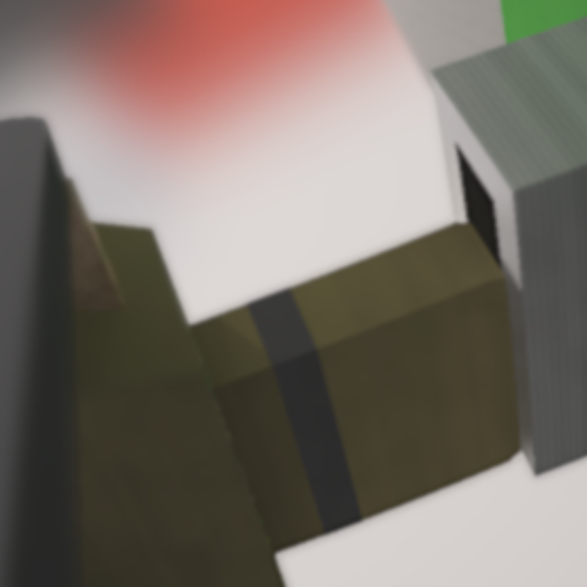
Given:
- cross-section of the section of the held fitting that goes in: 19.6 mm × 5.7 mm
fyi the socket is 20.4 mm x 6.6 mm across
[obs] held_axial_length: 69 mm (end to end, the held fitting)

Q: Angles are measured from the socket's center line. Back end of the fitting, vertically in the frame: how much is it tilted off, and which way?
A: 2°, down
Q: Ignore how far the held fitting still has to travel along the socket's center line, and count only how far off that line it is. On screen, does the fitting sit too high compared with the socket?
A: No
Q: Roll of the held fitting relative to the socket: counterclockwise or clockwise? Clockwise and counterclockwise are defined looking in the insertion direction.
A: clockwise
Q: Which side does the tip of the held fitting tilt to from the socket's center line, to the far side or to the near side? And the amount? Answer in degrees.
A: 1° to the far side
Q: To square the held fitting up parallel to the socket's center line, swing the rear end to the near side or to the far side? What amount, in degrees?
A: 1° to the far side
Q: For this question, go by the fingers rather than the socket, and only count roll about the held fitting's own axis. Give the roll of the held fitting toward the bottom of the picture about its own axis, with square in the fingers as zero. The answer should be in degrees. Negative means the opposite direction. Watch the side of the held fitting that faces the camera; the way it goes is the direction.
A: 25
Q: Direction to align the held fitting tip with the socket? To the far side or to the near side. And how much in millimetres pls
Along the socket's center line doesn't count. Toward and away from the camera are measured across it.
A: 1.5 mm to the near side
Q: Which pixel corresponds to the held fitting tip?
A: (498, 344)
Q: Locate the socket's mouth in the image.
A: (488, 285)
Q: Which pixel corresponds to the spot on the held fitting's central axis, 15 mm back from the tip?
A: (293, 426)
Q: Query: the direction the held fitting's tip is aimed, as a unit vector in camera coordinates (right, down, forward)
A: [0.94, -0.35, -0.04]
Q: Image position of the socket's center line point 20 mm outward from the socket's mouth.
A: (205, 383)
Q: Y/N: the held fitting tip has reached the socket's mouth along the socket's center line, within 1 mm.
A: yes
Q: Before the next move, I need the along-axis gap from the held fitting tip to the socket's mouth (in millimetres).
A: 0.4
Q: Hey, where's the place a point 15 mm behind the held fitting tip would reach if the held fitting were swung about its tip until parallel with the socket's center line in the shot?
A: (290, 417)
